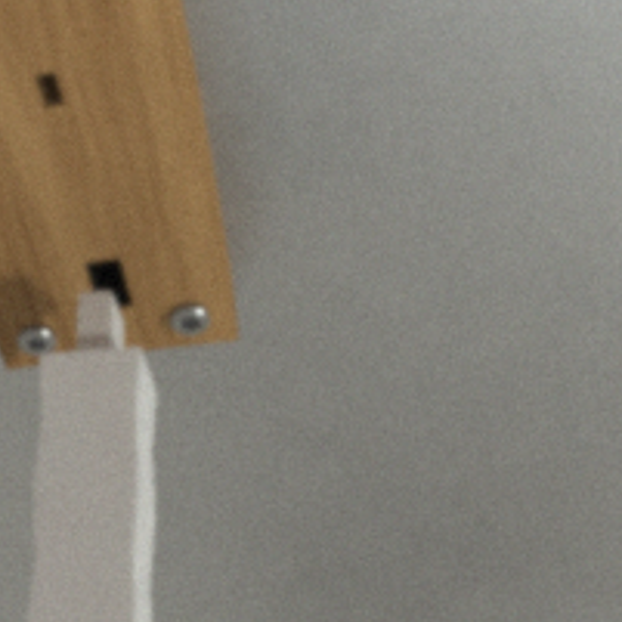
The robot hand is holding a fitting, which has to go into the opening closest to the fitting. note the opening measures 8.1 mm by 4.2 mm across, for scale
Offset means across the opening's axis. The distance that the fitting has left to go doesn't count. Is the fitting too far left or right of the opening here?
left
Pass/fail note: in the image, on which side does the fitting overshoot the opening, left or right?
Left
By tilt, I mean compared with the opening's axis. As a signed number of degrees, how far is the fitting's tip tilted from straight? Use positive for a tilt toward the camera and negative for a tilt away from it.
+14.6°
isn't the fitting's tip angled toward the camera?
yes
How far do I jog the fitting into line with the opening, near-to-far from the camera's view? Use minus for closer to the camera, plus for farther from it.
+4 mm
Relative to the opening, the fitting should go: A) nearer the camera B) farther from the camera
B
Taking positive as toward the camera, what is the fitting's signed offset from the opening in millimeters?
+4 mm
